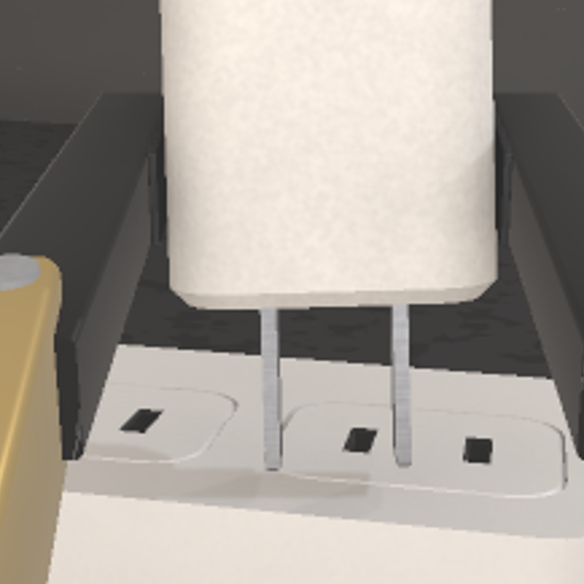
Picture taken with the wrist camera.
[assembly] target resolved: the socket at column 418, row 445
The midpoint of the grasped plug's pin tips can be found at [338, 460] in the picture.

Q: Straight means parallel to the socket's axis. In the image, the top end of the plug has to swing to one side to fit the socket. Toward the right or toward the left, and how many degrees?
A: Toward the right, 3.8°

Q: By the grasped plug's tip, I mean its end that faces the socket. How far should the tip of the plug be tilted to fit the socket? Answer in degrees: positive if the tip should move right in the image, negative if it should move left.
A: -3.8°

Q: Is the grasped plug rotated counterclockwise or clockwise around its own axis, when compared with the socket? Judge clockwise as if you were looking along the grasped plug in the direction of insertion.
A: Counterclockwise

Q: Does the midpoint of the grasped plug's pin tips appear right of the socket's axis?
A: No

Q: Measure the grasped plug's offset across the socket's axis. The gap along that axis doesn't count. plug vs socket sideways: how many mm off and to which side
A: 8.2 mm, left

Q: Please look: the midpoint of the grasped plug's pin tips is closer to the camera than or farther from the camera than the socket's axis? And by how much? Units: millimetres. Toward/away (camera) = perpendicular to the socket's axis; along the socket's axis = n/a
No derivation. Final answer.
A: 11.7 mm closer

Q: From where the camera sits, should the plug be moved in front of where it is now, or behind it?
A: behind

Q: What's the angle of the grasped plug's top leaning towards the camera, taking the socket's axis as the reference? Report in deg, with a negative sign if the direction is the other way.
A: -3.3

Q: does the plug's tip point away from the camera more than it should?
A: no
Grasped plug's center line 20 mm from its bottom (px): [332, 259]
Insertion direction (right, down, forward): [-0.04, 0.99, 0.10]
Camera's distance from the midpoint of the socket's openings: 14.7 cm
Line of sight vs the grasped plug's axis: 73.2 degrees
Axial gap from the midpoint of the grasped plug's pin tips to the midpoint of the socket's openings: 2.1 mm
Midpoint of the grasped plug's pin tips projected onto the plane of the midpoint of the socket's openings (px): [337, 481]
